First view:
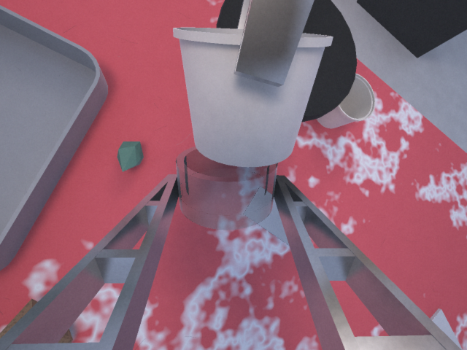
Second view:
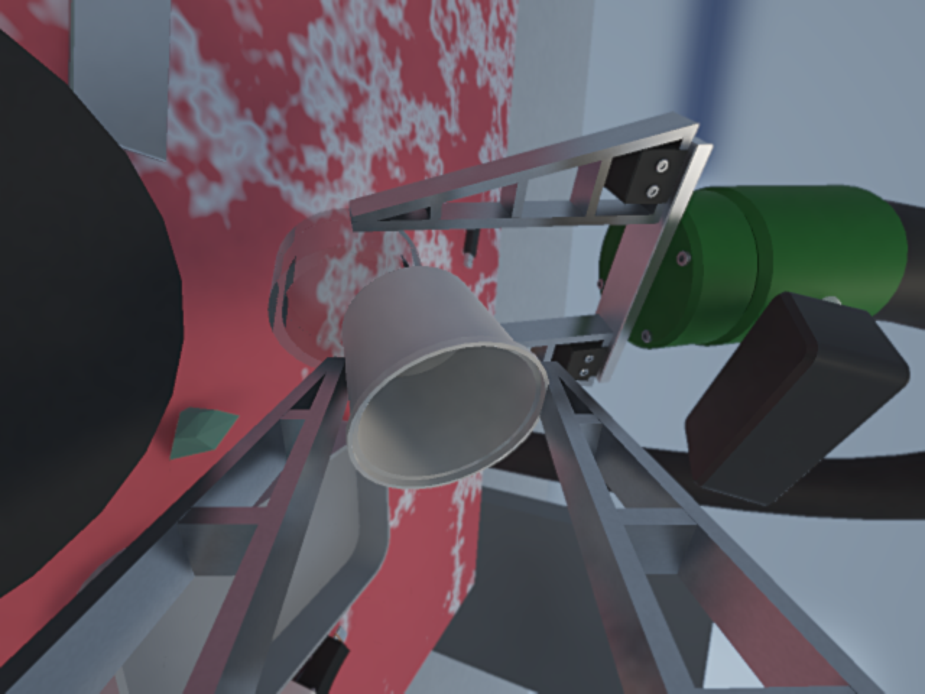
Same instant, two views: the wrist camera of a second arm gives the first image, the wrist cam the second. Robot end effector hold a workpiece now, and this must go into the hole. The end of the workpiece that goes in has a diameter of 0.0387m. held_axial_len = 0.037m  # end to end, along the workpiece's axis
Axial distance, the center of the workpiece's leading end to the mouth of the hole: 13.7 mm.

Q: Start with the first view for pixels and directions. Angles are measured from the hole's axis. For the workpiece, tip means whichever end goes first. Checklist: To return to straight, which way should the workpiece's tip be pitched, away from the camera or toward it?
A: The tip should be pitched 8° toward the camera.
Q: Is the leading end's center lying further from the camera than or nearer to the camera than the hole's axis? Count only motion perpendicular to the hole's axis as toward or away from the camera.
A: nearer
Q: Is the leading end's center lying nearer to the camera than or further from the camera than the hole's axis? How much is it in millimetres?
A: nearer, 15.4 mm
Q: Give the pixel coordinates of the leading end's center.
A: (243,141)
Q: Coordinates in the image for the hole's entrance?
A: (227,158)
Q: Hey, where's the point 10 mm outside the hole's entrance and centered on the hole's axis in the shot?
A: (227,138)
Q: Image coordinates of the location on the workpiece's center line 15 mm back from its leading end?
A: (246,103)
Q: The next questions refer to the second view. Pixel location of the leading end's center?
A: (411,326)
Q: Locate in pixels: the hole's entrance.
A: (353,317)
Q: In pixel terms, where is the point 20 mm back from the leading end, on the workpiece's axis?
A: (432,373)
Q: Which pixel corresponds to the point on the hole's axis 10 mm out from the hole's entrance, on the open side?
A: (355,338)
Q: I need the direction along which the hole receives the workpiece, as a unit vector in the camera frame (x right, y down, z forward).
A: [-0.21, -0.65, 0.73]
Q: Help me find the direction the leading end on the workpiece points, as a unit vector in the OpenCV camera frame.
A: [-0.34, -0.63, 0.70]
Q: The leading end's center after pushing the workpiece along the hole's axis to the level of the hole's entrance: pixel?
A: (405,298)
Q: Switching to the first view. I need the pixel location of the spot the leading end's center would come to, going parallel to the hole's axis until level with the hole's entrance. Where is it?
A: (242,172)
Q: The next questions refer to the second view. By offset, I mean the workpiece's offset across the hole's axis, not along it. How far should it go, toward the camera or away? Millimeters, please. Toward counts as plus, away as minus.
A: -4.9 mm
